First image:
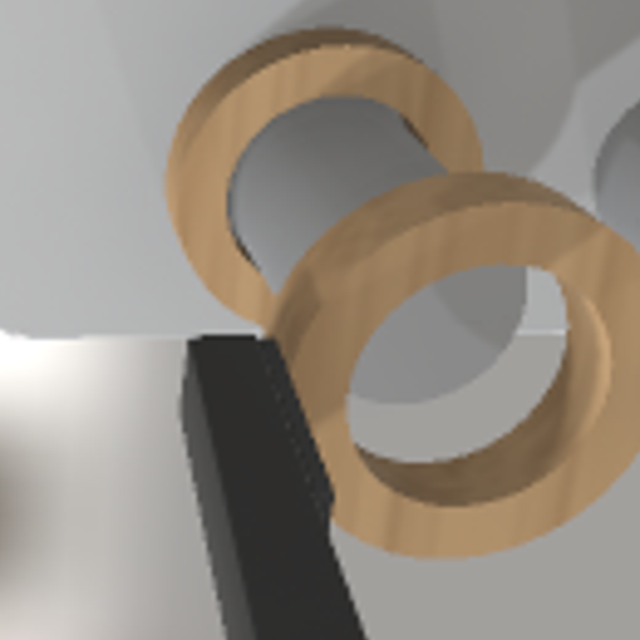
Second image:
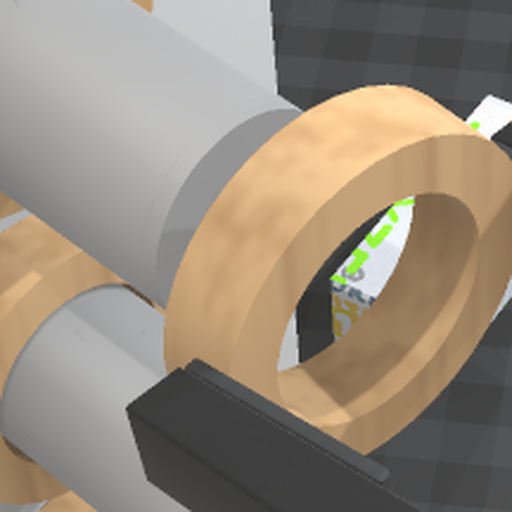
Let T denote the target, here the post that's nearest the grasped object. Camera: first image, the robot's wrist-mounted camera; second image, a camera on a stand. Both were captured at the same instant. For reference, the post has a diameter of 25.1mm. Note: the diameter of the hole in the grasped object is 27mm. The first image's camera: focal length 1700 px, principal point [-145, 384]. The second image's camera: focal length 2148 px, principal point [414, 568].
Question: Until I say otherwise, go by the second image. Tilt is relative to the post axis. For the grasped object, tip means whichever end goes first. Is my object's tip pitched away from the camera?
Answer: Yes.

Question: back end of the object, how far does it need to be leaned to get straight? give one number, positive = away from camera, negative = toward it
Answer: +2°

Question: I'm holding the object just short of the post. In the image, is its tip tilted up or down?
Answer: Up

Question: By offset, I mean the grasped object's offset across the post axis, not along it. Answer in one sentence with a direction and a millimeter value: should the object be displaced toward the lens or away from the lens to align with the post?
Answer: It should be displaced 0.8 mm away from the lens.

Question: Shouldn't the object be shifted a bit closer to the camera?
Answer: No

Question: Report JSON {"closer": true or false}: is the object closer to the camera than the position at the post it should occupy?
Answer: {"closer": true}
